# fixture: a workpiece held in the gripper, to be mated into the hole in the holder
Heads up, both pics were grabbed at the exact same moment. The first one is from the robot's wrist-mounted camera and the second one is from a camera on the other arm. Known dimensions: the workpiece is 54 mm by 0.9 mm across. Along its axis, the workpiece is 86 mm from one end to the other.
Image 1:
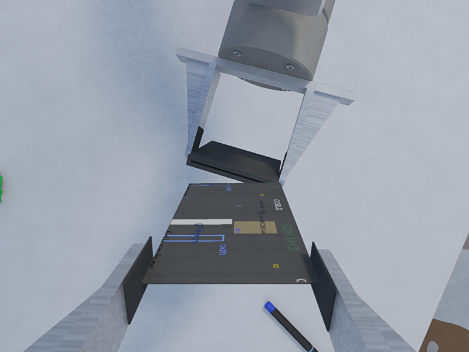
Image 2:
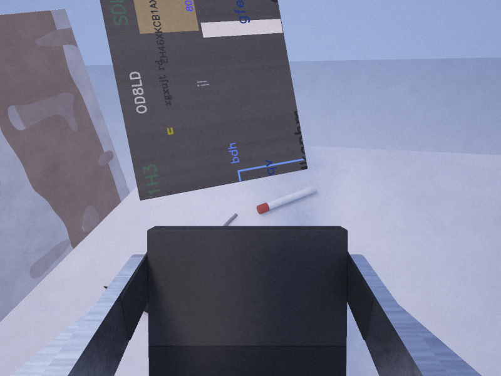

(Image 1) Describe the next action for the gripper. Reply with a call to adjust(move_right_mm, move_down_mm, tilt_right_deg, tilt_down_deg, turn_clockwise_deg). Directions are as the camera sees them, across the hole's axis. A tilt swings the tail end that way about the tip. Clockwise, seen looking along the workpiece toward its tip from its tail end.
adjust(-5.2, -2.3, -10, -2, 15)
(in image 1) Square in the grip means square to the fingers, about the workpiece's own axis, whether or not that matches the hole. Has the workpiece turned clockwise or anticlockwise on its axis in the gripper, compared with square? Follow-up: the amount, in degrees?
Anticlockwise, 2°
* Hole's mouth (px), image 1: (230, 173)
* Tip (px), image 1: (234, 183)
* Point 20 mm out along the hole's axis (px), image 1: (223, 182)
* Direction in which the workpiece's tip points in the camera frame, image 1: [0.02, -0.33, 0.94]
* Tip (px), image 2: (229, 183)
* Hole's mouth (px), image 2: (247, 227)
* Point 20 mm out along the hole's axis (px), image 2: (247, 163)
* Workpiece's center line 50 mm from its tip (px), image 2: (199, 24)
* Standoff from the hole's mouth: 13.7 mm
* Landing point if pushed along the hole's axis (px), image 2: (229, 227)
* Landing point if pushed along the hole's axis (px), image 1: (238, 176)
